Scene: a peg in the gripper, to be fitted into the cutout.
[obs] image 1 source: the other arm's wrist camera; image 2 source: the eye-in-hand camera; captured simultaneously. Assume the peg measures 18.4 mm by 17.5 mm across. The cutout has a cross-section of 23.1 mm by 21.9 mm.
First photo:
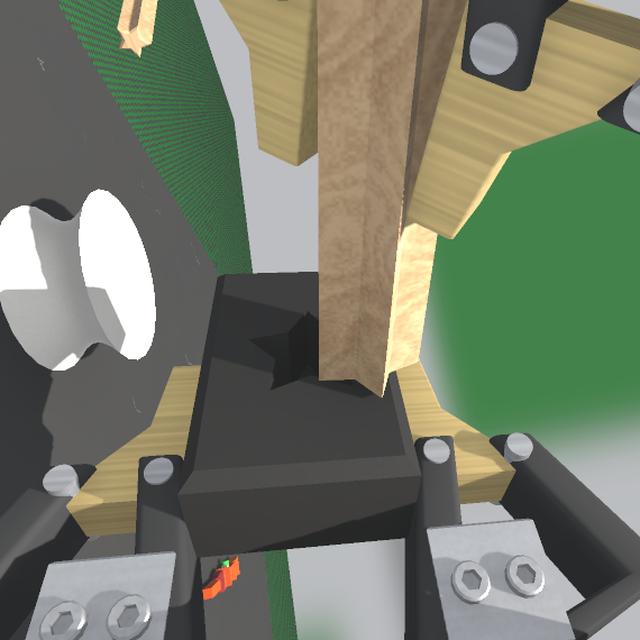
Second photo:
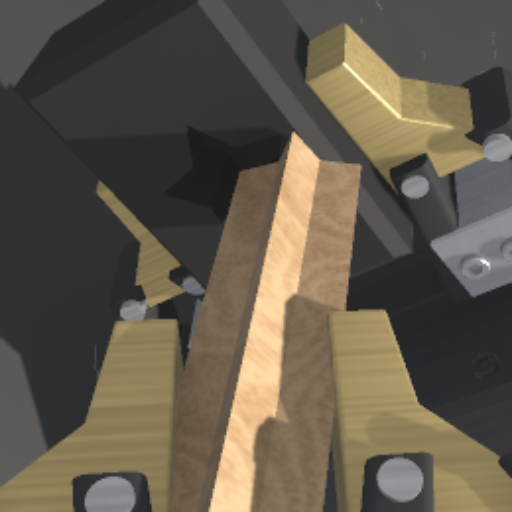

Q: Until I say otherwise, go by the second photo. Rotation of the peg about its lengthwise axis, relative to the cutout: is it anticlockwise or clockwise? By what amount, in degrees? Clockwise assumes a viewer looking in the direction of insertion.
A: Clockwise, 25.6°

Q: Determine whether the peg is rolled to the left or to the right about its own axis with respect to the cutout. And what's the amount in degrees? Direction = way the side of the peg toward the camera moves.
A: Right, 25.6°

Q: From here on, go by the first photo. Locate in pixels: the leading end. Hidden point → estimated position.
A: (364, 363)

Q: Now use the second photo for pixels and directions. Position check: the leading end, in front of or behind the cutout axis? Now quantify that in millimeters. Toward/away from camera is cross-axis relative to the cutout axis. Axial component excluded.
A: In front, 3.9 mm

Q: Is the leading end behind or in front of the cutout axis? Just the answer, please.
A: In front

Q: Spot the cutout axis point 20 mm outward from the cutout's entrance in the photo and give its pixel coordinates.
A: (208, 269)

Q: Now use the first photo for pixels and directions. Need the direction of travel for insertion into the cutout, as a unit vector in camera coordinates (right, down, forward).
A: [-0.05, 0.81, 0.58]

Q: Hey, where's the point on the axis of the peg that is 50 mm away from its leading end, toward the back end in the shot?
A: (384, 74)

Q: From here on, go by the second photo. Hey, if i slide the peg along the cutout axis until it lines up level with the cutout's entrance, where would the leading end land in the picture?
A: (304, 179)

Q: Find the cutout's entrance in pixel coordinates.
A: (234, 182)

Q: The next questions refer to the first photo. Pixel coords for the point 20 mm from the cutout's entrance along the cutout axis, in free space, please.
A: (308, 259)

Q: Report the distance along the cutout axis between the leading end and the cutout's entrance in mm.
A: 0.2 mm

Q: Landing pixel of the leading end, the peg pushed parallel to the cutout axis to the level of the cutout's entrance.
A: (364, 364)

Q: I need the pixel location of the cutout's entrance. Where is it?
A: (309, 349)

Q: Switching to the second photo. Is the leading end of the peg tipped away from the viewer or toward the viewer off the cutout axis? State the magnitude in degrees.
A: Toward, 0.5°

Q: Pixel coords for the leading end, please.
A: (304, 180)

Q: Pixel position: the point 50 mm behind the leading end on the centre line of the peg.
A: (252, 452)

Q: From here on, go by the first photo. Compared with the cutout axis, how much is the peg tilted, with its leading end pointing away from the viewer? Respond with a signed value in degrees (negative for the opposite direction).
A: 0.7

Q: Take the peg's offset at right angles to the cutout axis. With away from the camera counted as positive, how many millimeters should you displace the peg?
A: 3.7 mm

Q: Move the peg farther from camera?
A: Yes
